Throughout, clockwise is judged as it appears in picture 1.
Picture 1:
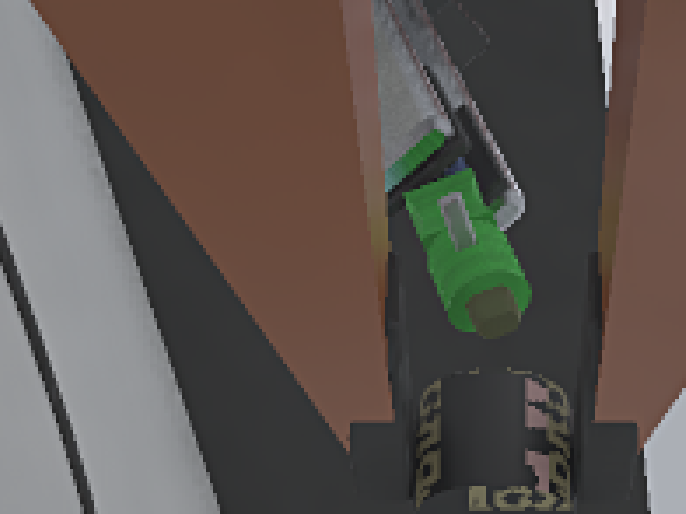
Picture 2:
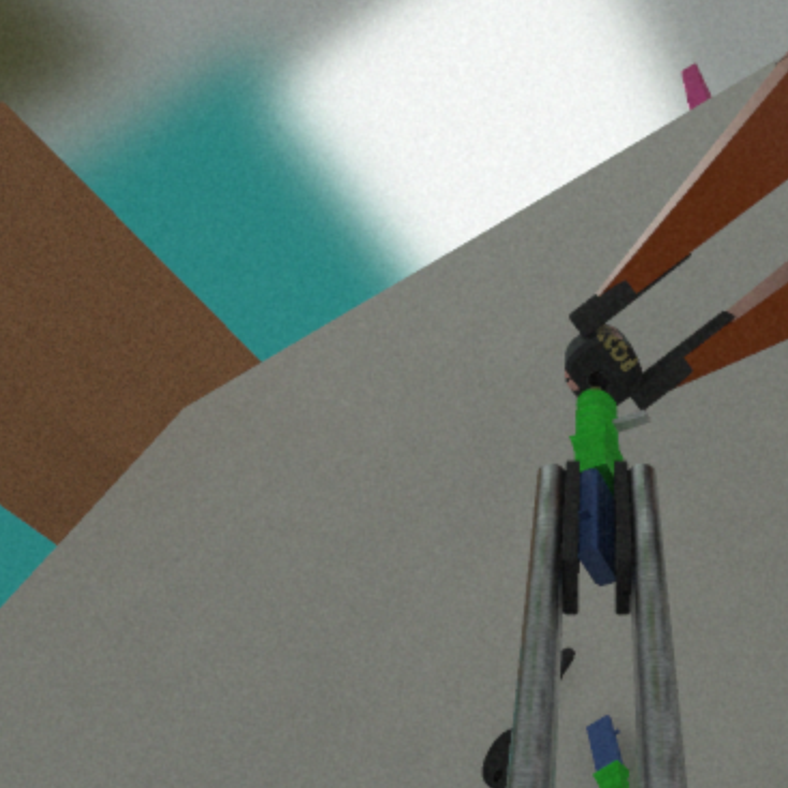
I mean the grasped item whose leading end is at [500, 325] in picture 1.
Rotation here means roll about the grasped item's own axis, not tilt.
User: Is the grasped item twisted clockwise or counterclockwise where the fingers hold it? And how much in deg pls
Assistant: 23° clockwise
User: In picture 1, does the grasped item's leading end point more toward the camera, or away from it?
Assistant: toward
